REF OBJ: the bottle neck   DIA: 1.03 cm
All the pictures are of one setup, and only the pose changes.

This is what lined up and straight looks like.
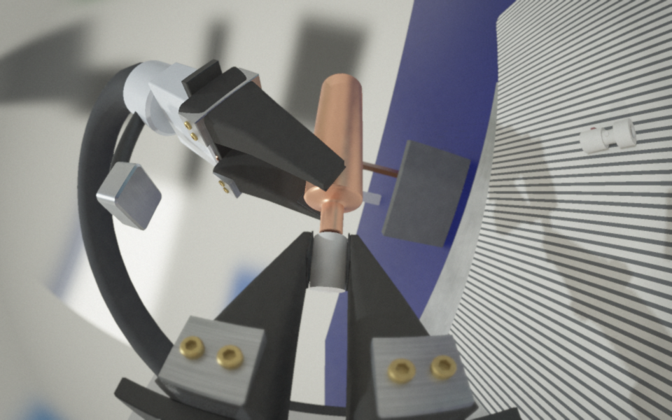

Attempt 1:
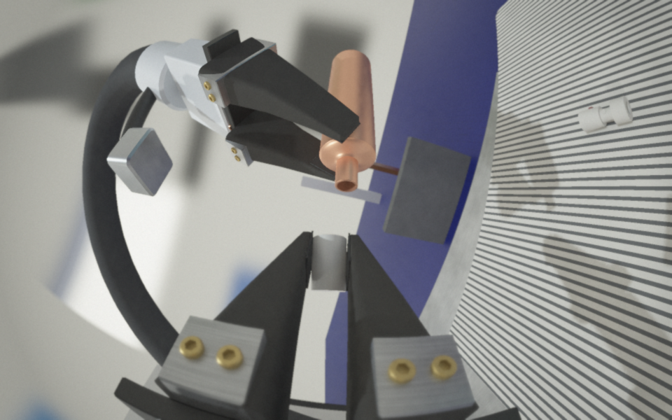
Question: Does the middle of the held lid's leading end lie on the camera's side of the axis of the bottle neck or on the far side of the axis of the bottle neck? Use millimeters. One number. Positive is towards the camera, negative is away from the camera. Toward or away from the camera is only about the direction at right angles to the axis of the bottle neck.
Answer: -7.8
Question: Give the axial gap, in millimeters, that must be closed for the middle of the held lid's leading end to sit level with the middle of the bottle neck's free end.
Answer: 22.0 mm

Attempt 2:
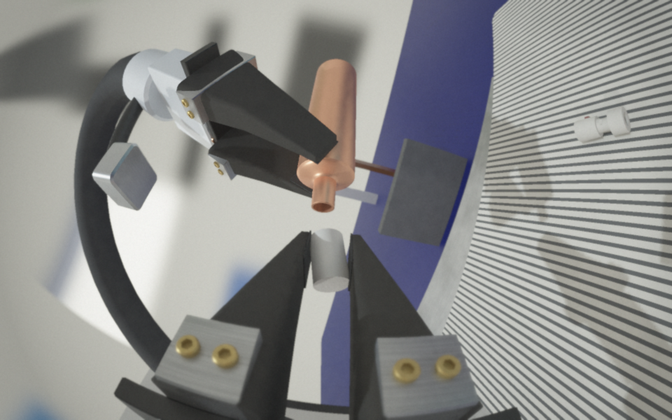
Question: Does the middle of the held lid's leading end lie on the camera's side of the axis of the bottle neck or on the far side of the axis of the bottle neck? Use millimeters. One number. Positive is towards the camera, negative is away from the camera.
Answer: -6.0
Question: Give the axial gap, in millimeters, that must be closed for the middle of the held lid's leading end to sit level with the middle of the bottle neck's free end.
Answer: 11.6 mm

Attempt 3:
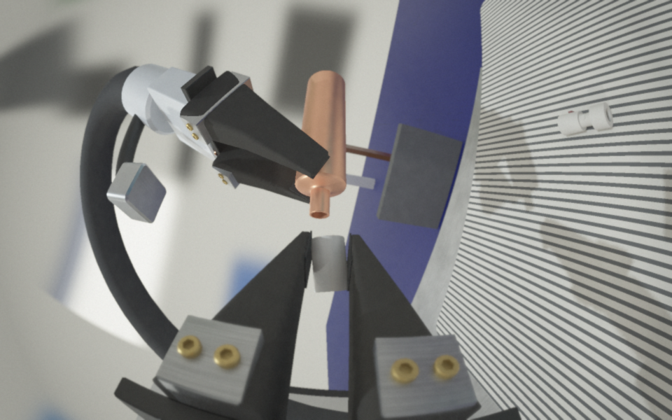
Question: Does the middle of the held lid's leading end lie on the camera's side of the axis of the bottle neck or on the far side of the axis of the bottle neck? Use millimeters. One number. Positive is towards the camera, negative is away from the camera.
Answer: 13.6
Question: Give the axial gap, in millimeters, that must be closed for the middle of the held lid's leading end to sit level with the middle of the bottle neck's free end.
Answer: 16.4 mm
